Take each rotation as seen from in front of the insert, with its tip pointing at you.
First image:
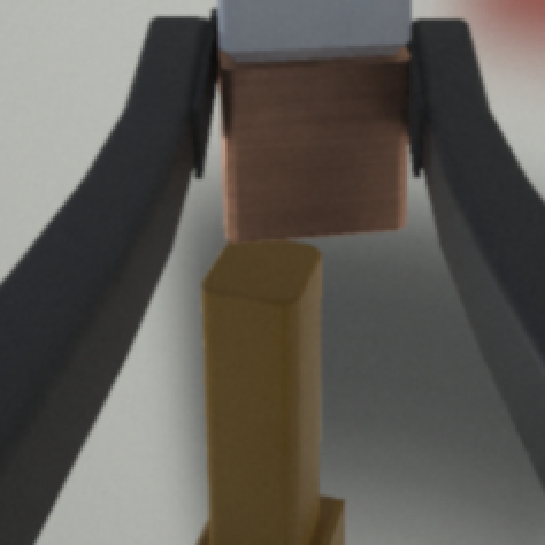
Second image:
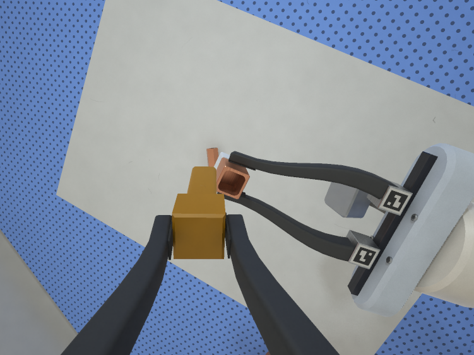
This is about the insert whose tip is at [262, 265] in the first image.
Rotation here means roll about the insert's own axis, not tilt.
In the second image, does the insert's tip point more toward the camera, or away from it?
away
